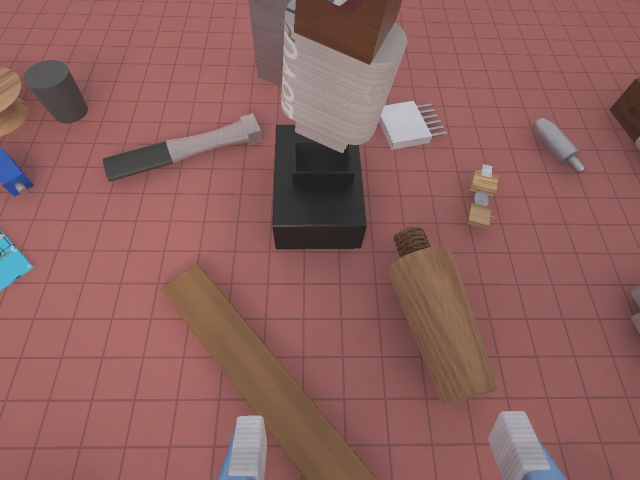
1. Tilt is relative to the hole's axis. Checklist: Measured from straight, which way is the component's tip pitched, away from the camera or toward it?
The tip is pitched 5° away from the camera.

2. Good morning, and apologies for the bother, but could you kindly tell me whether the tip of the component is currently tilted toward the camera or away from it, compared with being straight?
Away

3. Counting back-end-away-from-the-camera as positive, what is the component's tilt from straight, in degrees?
-5 degrees

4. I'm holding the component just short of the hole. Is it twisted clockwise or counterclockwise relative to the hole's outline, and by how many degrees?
Clockwise, 26 degrees.

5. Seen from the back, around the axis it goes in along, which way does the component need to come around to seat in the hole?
Counterclockwise

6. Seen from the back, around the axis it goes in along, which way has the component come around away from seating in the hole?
Clockwise

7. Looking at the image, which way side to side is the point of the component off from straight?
Left
